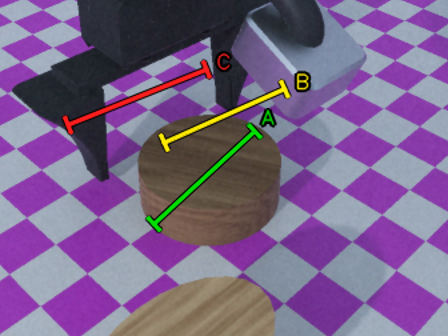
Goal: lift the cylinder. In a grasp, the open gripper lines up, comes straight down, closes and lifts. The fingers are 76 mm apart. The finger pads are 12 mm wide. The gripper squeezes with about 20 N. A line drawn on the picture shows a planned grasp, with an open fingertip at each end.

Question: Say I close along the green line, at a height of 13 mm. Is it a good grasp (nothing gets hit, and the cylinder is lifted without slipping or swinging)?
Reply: Yes
